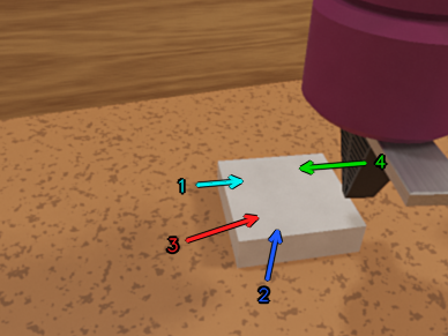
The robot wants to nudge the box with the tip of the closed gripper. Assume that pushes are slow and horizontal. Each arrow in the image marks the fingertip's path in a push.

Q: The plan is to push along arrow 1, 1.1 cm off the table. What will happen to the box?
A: It slides, and turns clockwise by about 15° (seen from above).
